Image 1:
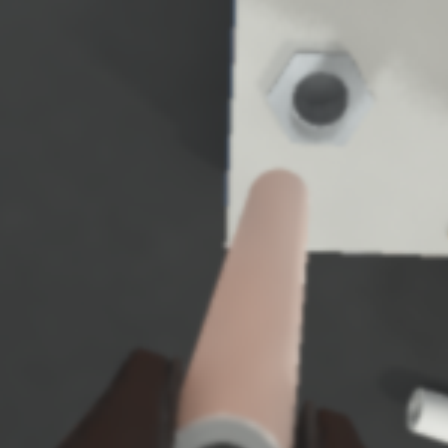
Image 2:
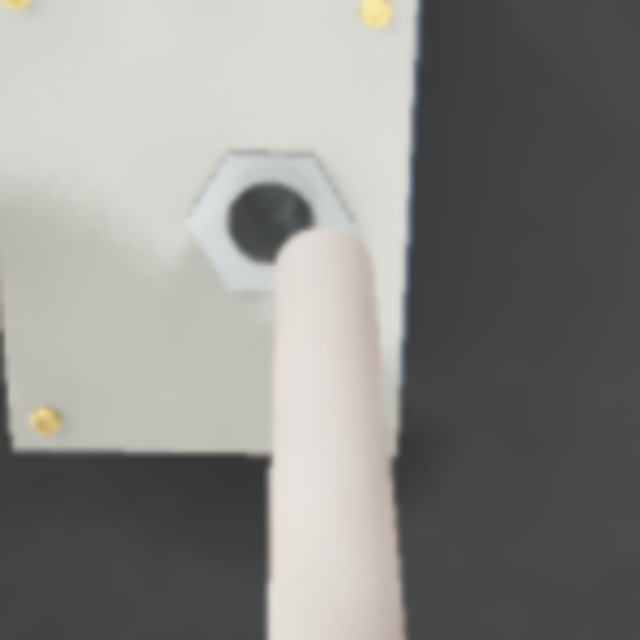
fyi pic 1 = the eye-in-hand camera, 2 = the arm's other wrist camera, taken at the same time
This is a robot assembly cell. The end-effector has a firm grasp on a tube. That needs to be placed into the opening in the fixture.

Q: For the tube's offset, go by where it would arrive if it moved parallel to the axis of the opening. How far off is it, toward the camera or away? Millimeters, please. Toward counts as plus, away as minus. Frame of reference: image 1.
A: -8.1 mm

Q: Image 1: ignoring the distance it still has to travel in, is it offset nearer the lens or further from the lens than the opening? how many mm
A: further from the lens, 8.1 mm

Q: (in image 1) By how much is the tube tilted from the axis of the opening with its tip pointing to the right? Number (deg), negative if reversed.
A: 2

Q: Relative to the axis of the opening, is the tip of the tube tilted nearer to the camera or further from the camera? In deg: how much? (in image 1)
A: 9° further

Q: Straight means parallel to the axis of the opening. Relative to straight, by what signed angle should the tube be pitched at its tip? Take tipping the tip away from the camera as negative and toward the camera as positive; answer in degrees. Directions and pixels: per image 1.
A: +9°
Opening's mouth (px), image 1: (320, 100)
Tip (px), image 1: (278, 199)
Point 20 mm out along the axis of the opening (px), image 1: (323, 129)
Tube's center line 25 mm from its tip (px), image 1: (271, 236)
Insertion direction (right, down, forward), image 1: [-0.03, -0.17, 0.98]
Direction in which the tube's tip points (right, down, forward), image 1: [0.00, -0.01, 1.00]
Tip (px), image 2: (325, 269)
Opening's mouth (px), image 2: (270, 225)
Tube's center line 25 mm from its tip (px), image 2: (329, 398)
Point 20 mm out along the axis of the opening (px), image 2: (262, 282)
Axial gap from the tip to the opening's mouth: 35.4 mm
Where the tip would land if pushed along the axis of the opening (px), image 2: (330, 168)
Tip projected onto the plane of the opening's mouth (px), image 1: (281, 137)
